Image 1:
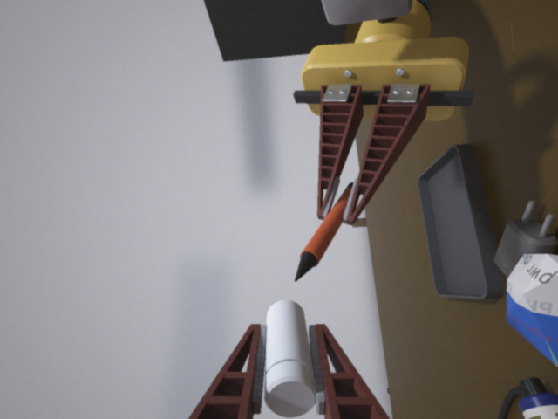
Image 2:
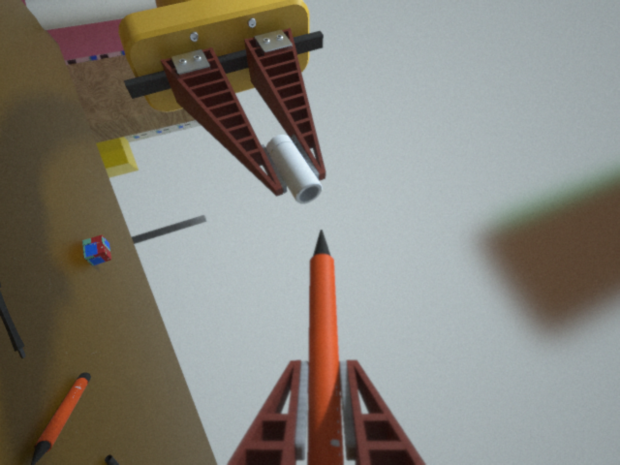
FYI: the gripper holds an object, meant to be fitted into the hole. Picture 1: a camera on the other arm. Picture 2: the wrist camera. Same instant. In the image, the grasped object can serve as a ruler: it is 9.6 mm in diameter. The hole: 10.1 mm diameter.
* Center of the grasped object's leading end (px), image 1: [295, 280]
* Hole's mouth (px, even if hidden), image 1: [285, 315]
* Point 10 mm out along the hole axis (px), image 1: [284, 299]
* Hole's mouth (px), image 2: [309, 194]
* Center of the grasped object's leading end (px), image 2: [321, 230]
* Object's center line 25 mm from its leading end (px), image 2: [322, 280]
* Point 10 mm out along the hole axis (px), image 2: [319, 210]
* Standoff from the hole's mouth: 20.6 mm
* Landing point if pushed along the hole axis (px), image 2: [299, 195]
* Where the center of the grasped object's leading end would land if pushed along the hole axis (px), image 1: [299, 310]

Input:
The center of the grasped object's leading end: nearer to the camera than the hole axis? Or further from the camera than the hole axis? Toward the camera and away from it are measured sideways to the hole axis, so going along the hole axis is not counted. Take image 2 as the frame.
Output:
Nearer

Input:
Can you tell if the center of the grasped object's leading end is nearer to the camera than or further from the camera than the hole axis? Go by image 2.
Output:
Nearer

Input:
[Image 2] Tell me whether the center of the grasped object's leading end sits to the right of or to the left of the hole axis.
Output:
Left

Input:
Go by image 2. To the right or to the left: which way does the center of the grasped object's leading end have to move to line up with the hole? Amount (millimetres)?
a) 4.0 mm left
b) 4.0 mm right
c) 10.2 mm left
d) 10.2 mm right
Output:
b

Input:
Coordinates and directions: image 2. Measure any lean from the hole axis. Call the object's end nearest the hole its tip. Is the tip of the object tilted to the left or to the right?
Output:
The tip is tilted to the right.

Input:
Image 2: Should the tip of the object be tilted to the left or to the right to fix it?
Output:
The tip should be tilted to the left.

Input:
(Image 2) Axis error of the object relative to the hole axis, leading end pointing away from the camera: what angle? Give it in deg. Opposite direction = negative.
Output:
21

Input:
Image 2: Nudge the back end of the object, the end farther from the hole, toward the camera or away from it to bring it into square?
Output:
Away from it

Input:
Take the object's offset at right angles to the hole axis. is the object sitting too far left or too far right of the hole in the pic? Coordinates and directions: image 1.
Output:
too far right

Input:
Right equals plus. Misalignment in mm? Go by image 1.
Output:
5.1 mm
